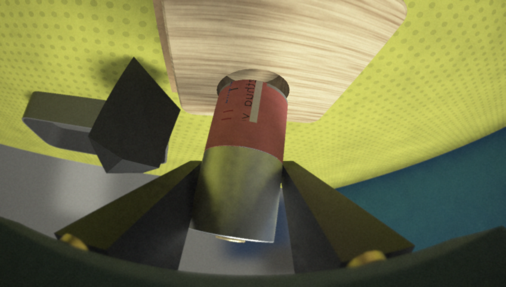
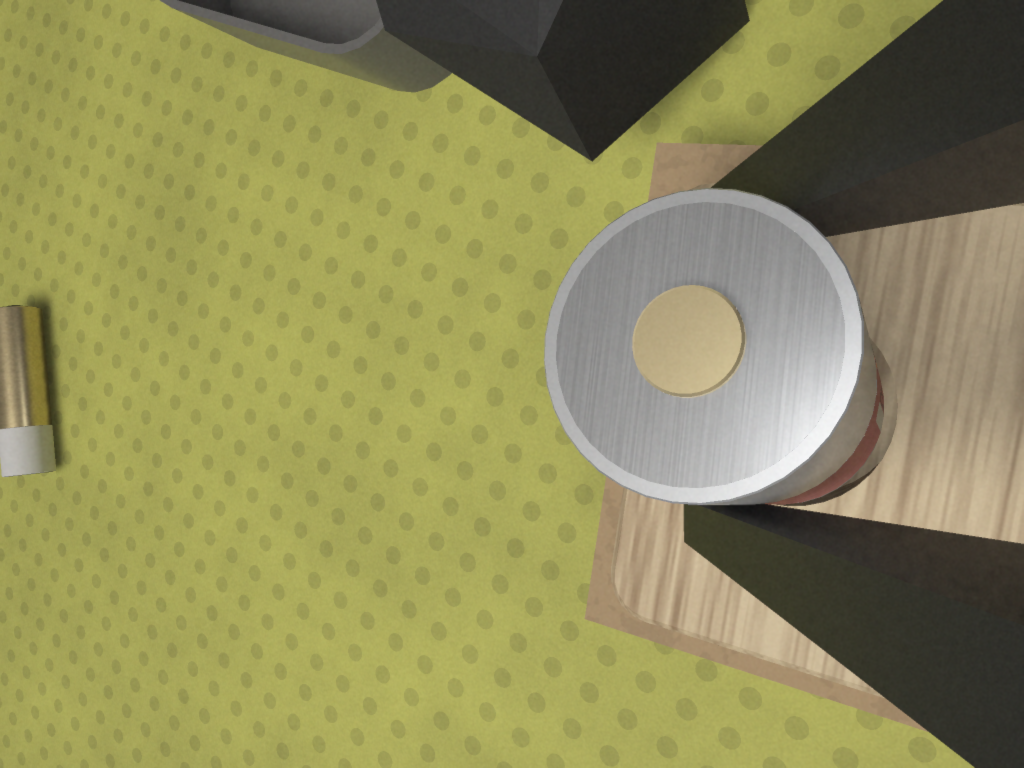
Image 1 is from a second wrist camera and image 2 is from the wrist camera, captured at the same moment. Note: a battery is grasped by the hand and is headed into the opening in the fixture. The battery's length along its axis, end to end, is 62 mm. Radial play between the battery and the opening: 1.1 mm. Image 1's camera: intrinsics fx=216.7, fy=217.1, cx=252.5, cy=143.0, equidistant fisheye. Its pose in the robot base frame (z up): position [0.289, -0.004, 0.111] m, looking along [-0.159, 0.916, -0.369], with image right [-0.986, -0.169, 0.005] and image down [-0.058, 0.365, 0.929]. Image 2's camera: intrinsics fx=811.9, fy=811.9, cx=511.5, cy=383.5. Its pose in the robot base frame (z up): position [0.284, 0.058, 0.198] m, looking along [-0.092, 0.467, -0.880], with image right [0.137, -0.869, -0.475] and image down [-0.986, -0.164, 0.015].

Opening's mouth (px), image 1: (253, 92)
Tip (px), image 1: (253, 101)
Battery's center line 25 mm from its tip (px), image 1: (244, 150)
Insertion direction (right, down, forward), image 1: [0.00, -0.93, 0.37]
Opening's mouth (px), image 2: (786, 405)
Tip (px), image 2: (777, 405)
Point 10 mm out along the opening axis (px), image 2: (775, 407)
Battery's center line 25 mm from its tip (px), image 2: (751, 387)
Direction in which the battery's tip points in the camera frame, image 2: [0.44, 0.13, 0.89]
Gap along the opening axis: 4.9 mm
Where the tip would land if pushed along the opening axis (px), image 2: (782, 404)
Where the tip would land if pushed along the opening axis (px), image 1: (253, 93)
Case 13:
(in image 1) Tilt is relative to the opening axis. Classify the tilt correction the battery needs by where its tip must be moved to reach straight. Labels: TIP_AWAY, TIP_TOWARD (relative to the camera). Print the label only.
TIP_TOWARD
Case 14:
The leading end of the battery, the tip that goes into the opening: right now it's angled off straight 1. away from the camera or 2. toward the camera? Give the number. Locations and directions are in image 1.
1
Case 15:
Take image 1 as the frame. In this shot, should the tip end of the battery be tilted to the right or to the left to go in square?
It should be tilted to the left.
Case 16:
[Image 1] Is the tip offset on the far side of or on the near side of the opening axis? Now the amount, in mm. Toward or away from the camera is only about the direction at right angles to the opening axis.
0.6 mm to the far side
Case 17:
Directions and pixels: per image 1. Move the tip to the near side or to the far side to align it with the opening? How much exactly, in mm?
0.6 mm to the near side
